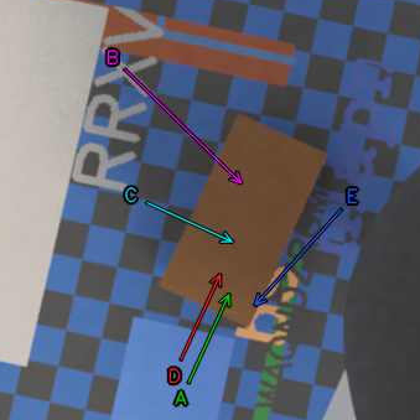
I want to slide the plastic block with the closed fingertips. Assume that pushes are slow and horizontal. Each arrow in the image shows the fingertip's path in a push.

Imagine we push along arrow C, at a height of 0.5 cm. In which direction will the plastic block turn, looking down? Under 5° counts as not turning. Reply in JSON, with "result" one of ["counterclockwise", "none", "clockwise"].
{"result": "counterclockwise"}

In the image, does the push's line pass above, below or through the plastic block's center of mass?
Below it

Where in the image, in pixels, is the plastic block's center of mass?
(246, 218)
